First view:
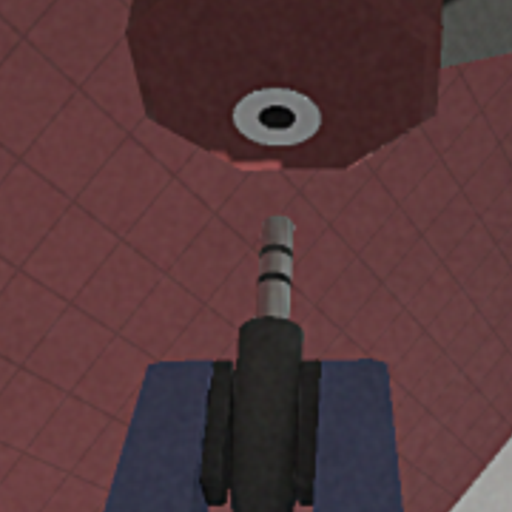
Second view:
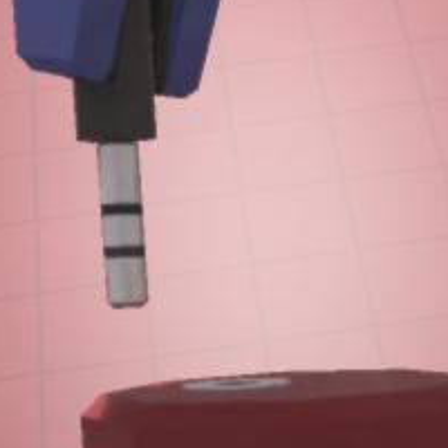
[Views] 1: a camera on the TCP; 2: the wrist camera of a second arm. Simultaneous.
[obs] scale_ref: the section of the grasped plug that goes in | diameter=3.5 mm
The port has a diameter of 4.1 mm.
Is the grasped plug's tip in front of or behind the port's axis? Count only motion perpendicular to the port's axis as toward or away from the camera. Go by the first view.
behind
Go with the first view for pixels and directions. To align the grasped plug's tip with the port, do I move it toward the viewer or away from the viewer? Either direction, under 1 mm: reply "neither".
toward
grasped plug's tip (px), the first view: [278, 221]
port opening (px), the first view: [277, 117]
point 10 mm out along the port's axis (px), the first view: [271, 192]
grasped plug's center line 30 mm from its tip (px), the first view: [263, 478]
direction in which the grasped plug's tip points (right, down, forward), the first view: [-0.01, -0.90, 0.43]
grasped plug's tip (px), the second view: [128, 307]
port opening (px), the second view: [236, 383]
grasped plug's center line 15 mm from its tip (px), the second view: [116, 127]
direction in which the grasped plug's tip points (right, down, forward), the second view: [0.04, 0.99, 0.14]
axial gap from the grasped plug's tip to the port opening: 6.6 mm
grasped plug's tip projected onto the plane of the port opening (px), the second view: [133, 385]
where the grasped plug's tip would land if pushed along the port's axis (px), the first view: [281, 173]
